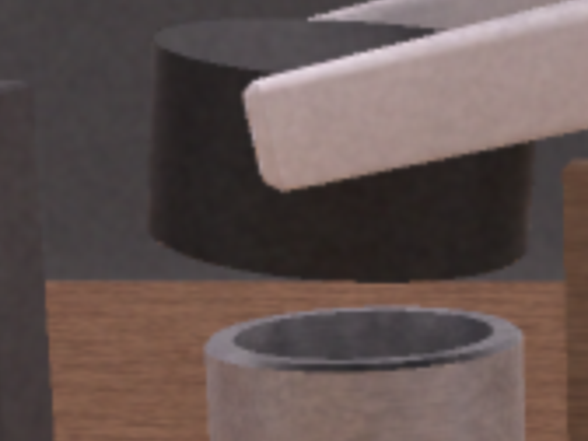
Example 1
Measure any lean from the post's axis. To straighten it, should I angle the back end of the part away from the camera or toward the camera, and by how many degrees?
Away from the camera, 4 degrees
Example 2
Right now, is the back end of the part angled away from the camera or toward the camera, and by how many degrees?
Toward the camera, 4 degrees
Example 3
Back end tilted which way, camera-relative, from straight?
Toward the camera.
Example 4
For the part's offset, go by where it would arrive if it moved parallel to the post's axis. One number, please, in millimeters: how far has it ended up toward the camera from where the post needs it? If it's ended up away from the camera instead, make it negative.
+6 mm
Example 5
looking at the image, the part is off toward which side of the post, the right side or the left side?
the left side
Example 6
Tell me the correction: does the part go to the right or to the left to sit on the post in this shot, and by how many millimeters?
To the right, 2 millimeters
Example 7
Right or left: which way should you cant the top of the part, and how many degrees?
Left, 5 degrees
